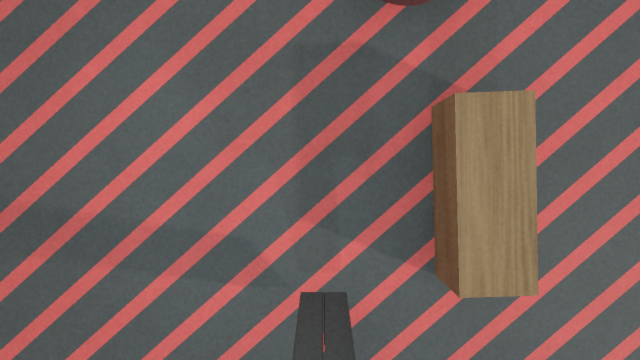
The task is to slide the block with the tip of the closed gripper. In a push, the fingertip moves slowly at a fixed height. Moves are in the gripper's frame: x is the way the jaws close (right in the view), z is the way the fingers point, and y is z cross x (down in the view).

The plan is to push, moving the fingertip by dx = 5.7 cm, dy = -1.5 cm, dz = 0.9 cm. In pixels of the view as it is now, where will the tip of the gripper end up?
(506, 250)

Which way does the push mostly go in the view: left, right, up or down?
right

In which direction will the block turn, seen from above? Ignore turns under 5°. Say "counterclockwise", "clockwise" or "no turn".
counterclockwise
